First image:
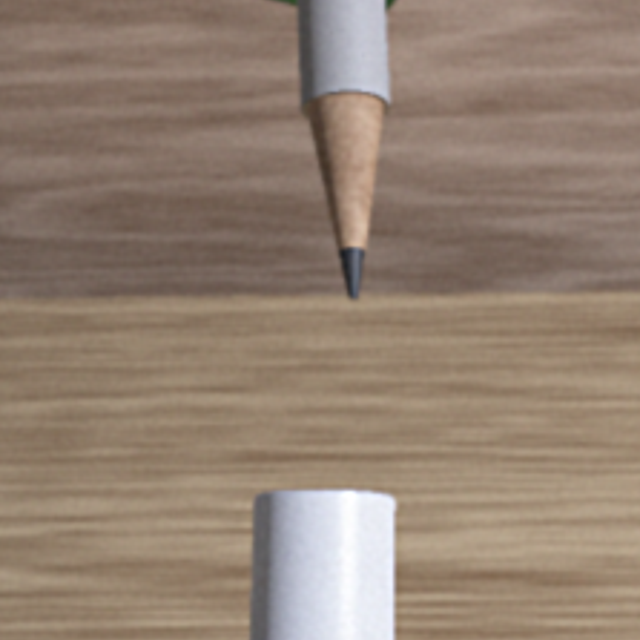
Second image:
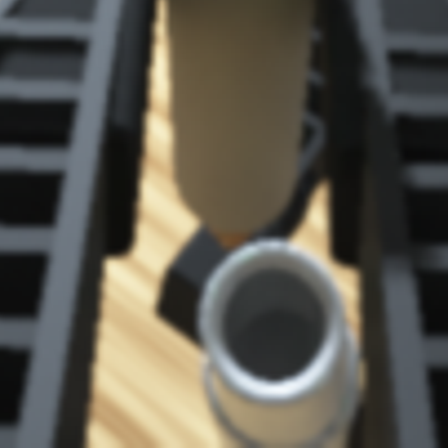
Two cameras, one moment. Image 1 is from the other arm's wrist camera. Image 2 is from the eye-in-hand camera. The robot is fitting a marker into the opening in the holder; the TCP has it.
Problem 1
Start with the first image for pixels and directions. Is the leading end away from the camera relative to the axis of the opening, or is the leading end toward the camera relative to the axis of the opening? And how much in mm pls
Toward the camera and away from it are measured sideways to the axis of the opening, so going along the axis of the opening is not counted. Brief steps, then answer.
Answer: The first image: leading end at (353, 299), opening at (323, 496)
The second image: leading end at (232, 248), opening at (273, 322)
Let g be the gap along the axis, d the offset away from the first image's camera, and s the offset to the right in the first image
s ≈ 3.5 mm
In the first image it looks 26.5 mm out along the axis: 1.0 g - 0.09 d = 26.5
In the second image it looks 7.8 mm out along the axis: 0.24 g - 0.72 d + 0.65 s = 7.8
Solving: g = 26.6 mm, d = 1.2 mm
=> 1.2 mm away
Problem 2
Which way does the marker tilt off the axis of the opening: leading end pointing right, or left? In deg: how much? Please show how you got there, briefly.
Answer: Leading end at (353, 299)
30 mm back along its center line: (344, 90)
If it were straight, that would be at (356, 94)
The difference has a component of 11.9 px left
At about 7.12 px/mm, that's 11.9 / 7.12 = 1.7 mm
Its rear end leans asin(1.7 / 30) = 3° that way, so its leading end points right
=> 3° right
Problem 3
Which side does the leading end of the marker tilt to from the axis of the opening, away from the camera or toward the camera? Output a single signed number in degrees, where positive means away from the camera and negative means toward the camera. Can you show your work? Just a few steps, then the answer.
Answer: Leading end at (353, 299)
30 mm back along its center line: (344, 90)
If it were straight, that would be at (356, 94)
The difference has a component of 3.7 px toward the camera
At about 3.23 px/mm, that's 3.7 / 3.23 = 1.1 mm
Its rear end leans asin(1.1 / 30) = 2° that way, so its leading end points away from the camera
=> +2
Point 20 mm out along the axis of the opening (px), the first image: (326, 345)
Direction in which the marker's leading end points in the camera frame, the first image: [0.04, 0.98, -0.17]
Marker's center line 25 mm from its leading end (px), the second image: (234, 173)
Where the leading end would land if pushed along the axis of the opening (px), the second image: (244, 313)
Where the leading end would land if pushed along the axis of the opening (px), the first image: (350, 497)
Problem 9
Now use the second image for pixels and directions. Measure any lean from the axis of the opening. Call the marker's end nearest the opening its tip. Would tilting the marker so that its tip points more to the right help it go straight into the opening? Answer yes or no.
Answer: yes
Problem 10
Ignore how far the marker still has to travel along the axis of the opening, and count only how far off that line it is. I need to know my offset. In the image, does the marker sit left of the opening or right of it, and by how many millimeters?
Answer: Left of it, 3.5 mm
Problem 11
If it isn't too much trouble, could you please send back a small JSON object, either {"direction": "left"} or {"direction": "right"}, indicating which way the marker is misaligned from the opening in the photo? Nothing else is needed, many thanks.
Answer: {"direction": "left"}
